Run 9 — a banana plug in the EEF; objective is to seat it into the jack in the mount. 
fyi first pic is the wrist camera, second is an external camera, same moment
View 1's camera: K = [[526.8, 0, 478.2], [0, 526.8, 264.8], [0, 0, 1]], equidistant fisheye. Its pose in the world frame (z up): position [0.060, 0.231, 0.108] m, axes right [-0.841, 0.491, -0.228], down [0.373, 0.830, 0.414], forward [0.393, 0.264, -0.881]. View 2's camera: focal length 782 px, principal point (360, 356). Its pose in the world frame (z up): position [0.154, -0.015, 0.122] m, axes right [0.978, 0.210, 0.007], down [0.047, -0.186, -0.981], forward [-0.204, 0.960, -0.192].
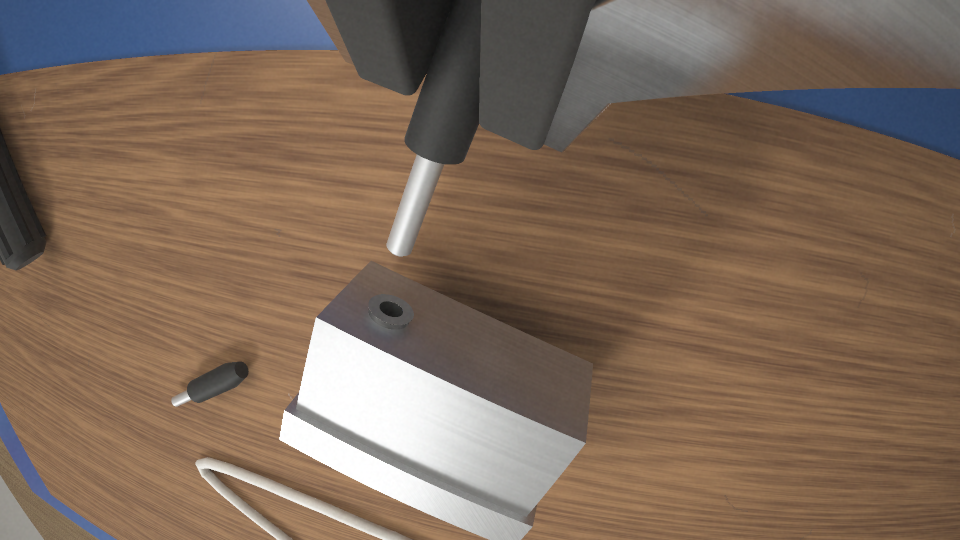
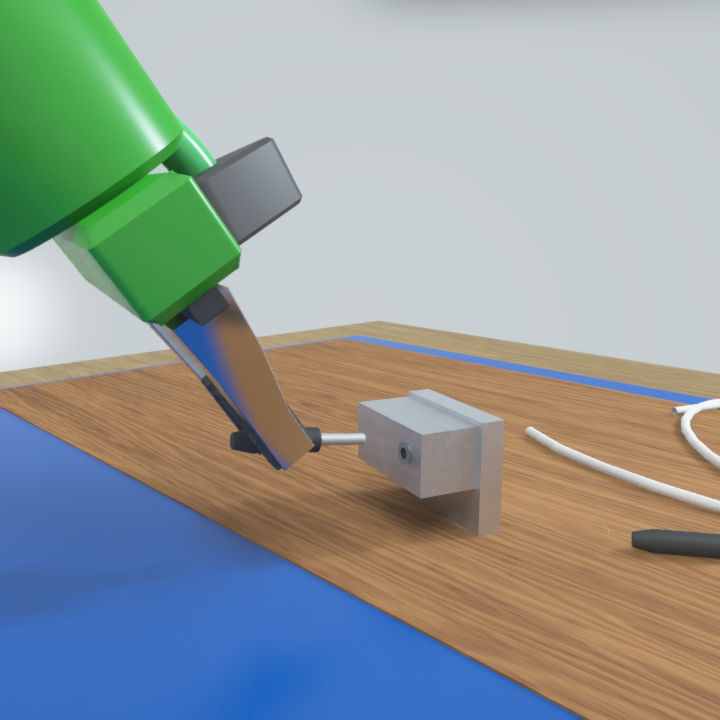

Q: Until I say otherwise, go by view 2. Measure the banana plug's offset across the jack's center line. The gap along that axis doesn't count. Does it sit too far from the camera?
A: No.

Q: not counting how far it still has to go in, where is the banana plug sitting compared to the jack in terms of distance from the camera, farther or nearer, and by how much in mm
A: nearer, 3 mm

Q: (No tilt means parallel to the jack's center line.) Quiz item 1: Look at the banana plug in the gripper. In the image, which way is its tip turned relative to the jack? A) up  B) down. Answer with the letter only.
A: B

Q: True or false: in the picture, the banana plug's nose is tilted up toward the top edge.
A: False

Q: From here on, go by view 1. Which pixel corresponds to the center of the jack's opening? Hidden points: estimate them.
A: (391, 309)

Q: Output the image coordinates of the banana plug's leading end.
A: (398, 250)

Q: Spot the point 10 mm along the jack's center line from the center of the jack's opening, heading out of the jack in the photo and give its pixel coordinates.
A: (407, 264)

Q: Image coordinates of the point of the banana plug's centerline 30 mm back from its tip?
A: (465, 66)

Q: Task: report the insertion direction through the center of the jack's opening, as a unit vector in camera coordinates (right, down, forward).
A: [-0.36, 0.81, 0.47]

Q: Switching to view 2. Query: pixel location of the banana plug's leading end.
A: (364, 438)

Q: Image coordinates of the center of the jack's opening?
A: (403, 453)

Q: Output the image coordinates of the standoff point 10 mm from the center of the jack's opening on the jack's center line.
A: (379, 457)

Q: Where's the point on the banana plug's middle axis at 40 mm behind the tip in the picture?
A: (255, 440)

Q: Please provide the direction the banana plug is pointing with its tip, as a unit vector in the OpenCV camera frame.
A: [0.90, 0.03, 0.43]

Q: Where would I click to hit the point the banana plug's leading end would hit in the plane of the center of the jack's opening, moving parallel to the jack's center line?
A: (404, 433)

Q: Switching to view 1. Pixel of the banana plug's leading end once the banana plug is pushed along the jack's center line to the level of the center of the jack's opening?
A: (371, 330)
